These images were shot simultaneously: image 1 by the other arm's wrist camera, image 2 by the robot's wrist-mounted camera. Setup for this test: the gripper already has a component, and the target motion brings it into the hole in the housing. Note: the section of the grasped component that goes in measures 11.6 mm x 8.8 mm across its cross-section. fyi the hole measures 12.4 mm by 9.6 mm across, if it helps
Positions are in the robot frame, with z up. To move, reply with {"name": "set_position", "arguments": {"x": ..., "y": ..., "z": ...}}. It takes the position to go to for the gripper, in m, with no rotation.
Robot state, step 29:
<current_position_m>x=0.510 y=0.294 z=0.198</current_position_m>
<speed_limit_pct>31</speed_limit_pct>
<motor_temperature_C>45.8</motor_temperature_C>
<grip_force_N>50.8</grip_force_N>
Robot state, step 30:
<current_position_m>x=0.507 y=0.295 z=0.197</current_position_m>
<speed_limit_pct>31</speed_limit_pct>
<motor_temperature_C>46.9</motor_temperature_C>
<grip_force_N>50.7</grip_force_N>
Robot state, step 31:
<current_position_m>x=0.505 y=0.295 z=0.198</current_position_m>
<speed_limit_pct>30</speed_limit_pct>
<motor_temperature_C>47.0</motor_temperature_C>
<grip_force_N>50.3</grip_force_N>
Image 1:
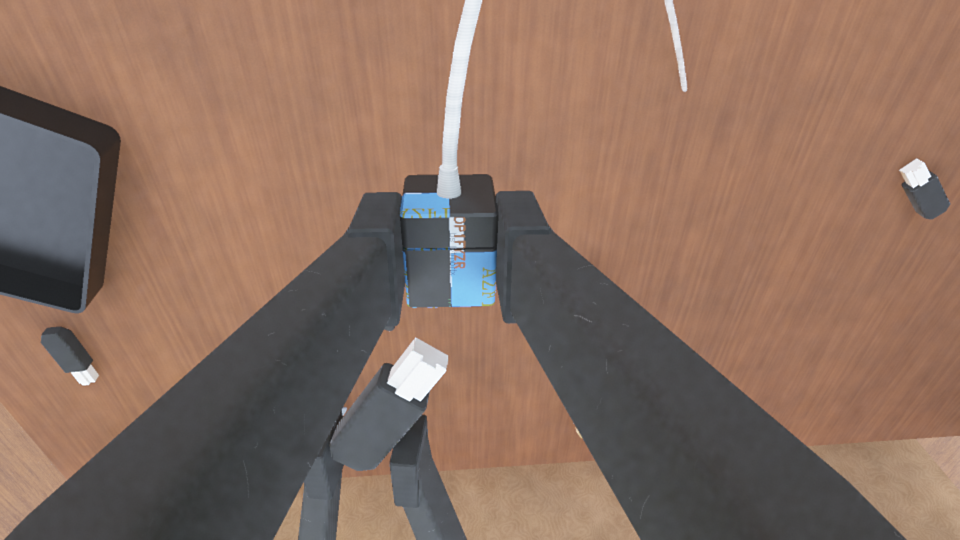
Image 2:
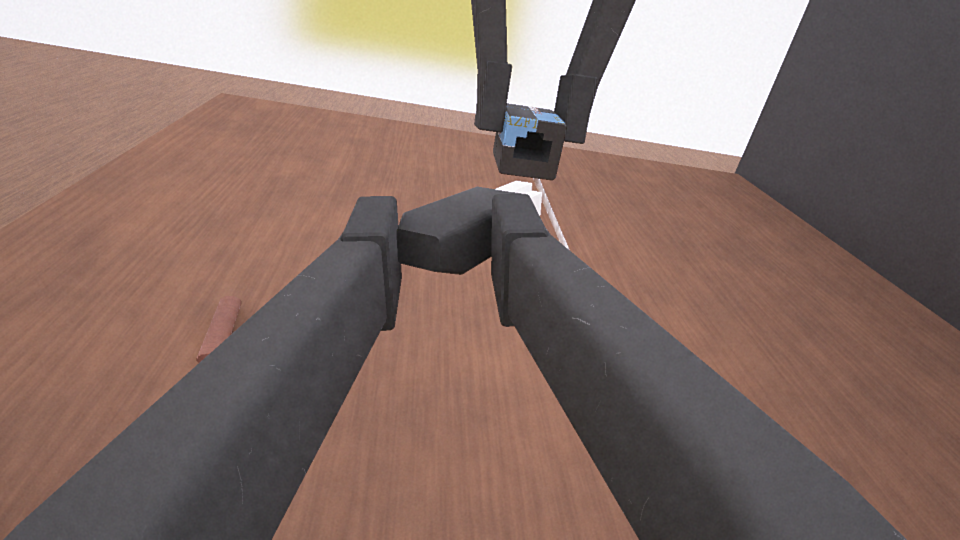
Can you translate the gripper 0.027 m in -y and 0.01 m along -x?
{"name": "set_position", "arguments": {"x": 0.495, "y": 0.268, "z": 0.198}}
